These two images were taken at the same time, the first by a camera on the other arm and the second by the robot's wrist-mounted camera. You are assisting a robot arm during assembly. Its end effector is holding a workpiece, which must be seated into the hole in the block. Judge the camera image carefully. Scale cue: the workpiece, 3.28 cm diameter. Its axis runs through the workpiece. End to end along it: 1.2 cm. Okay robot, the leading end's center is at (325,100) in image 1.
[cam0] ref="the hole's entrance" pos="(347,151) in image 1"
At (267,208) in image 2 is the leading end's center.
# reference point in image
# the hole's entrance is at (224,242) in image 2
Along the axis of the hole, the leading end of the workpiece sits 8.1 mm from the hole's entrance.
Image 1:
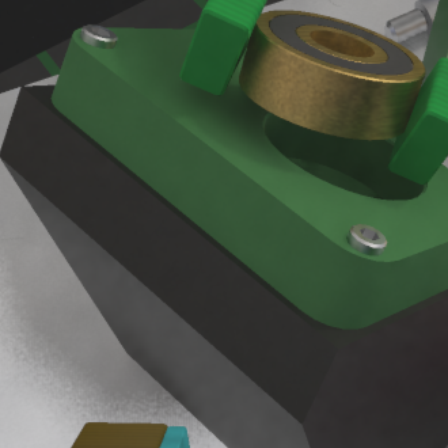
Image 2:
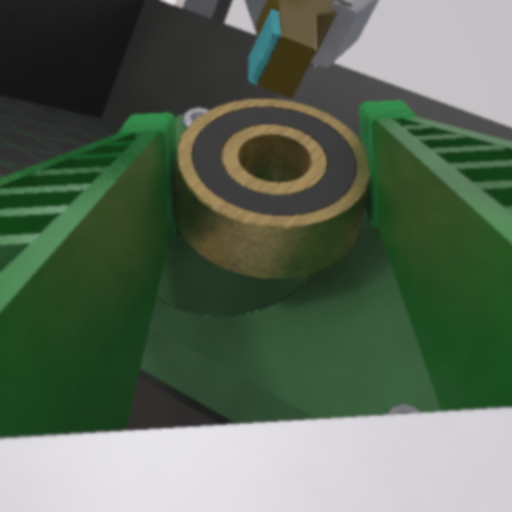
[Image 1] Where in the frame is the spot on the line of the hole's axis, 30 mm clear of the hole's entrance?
(409,14)
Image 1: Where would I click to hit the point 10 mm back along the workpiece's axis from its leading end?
(339,52)
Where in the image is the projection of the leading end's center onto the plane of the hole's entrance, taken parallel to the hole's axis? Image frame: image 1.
(309,136)
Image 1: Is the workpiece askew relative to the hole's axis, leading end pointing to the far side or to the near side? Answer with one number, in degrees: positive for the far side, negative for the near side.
0
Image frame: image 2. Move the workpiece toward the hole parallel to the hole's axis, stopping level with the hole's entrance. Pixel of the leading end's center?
(268,240)
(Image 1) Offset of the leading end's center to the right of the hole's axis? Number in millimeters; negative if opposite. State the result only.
-7.9
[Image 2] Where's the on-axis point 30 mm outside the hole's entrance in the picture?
(218,110)
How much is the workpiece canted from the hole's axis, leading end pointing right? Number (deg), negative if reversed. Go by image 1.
6
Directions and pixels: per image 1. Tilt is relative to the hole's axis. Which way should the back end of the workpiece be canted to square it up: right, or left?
It should be canted right.
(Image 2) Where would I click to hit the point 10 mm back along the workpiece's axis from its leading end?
(273,165)
